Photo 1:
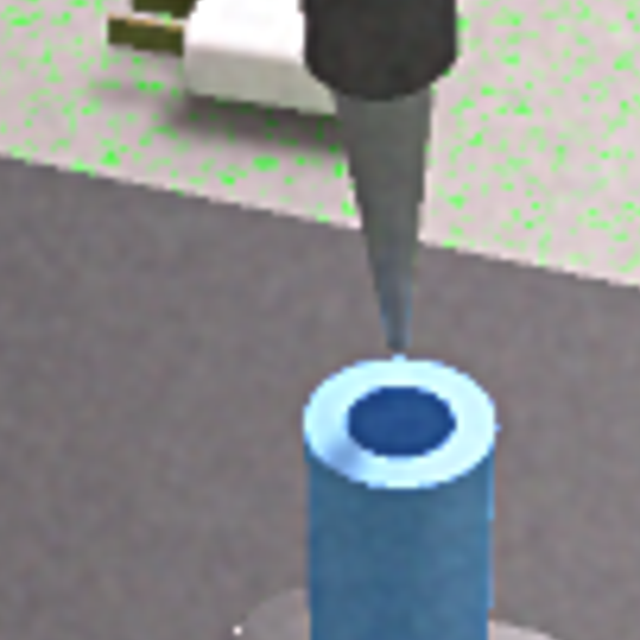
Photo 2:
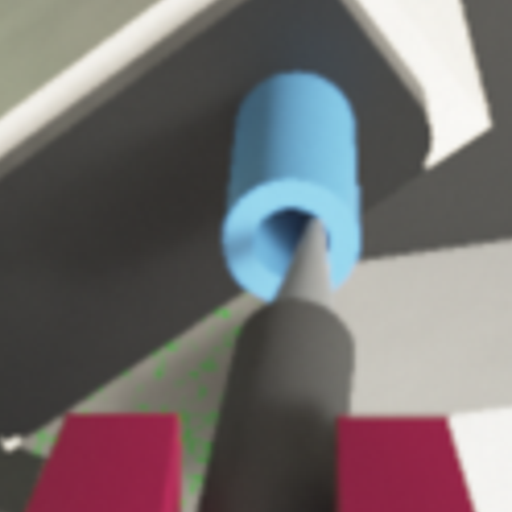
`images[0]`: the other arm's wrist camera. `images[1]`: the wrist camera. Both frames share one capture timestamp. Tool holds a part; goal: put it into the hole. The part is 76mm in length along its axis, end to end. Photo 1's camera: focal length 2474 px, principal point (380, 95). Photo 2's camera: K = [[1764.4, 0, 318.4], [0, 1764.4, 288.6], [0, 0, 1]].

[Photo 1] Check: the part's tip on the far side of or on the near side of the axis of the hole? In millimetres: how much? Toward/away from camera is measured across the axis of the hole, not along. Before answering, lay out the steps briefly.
Photo 1: tip at (397, 344), hole at (400, 421)
Photo 2: tip at (316, 224), hole at (291, 242)
Let g be the gap along the axis, d the offset away from photo 1's camera, and s the offset to the right in photo 1
s ≈ -0.2 mm
In photo 1 it looks 5.3 mm out along the axis: 0.75 g + 0.66 d = 5.3
In photo 2 it looks -1.8 mm out along the axis: 0.41 g - 0.73 d + 0.55 s = -1.8
Solving: g = 3.4 mm, d = 4.2 mm
Final answer: Far side, 4.2 mm
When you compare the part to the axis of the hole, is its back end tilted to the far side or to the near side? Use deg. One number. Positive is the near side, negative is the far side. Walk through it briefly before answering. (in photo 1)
If it were straight, the part would be seen about 50° from end-on
It's seen about 47° from end-on
Its back end leans 50 - 47 = 3° to the near side, so its tip points to the far side
Final answer: 3
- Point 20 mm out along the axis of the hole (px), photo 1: (402, 184)
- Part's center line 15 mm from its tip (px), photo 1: (387, 174)
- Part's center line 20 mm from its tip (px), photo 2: (300, 323)
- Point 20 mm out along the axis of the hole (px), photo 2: (288, 338)
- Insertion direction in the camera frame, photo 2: [0.00, -0.44, 0.90]
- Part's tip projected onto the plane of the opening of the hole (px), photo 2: (316, 210)
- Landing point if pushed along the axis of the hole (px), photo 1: (397, 381)
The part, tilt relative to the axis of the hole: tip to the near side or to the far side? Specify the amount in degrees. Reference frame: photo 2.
Near side, 1°
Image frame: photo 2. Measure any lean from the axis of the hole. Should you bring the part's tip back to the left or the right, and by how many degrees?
The left, 4°
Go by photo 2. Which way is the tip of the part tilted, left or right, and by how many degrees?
Right, 4 degrees
